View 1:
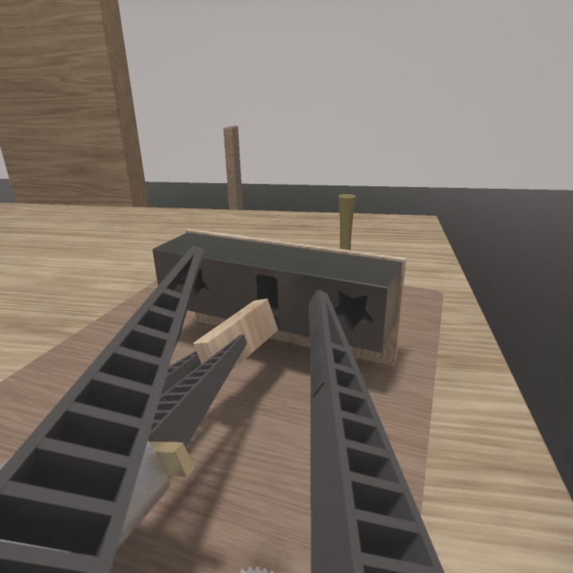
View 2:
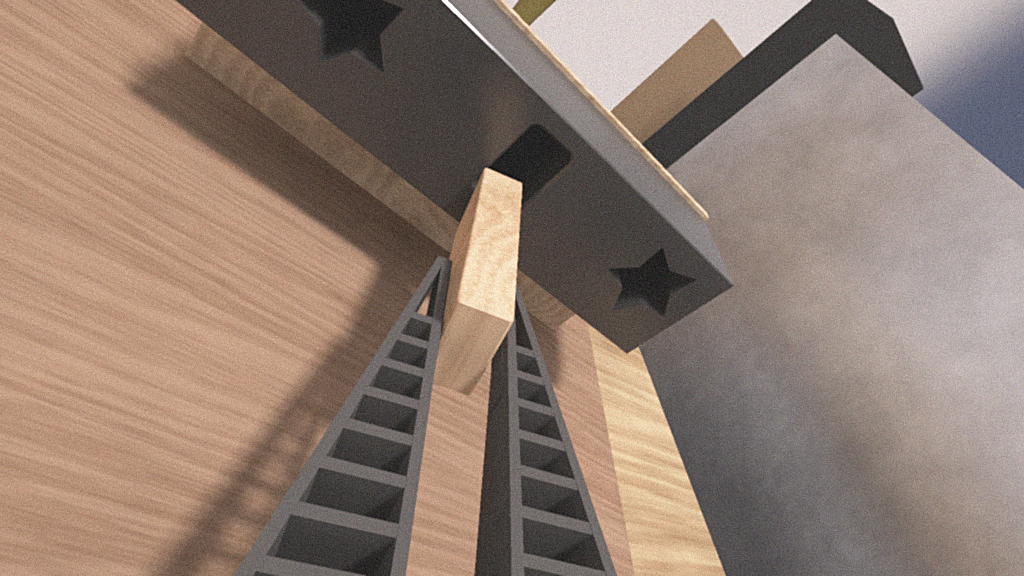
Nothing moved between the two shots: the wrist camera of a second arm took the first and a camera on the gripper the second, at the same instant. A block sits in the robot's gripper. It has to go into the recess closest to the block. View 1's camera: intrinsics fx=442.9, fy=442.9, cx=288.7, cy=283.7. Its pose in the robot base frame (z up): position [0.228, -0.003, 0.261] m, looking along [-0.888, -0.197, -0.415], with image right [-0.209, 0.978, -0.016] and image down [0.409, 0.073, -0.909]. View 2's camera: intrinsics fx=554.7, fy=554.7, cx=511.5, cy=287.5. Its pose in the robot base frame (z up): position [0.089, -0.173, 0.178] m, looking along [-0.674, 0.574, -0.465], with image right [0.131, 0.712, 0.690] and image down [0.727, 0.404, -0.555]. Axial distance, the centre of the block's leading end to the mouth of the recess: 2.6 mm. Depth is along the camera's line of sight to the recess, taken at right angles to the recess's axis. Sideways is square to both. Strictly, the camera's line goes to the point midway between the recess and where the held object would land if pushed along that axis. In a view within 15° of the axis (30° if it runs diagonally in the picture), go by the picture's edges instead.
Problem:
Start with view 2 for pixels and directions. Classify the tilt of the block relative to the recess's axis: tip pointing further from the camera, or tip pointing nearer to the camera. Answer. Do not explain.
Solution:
further
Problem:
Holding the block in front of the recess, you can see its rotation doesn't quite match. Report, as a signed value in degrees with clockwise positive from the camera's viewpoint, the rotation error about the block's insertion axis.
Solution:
-20 degrees
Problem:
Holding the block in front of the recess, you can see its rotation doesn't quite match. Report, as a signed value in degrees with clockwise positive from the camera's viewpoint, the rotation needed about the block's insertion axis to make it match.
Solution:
+20 degrees
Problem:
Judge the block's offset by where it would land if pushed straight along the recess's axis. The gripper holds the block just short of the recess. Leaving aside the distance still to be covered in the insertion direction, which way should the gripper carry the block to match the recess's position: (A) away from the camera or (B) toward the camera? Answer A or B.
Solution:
B
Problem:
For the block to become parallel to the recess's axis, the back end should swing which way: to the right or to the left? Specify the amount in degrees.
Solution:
right, 1°
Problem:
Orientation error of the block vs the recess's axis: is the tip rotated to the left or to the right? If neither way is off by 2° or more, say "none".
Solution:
none
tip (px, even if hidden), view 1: (266, 315)
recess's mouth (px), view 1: (266, 295)
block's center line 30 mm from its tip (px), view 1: (244, 332)
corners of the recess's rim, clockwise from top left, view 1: (255, 274), (276, 278), (277, 315), (257, 311)
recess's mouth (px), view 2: (521, 173)
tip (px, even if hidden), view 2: (488, 208)
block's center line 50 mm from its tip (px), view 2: (473, 295)
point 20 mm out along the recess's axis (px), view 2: (521, 204)
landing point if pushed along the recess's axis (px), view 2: (488, 204)
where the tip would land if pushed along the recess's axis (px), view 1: (267, 314)
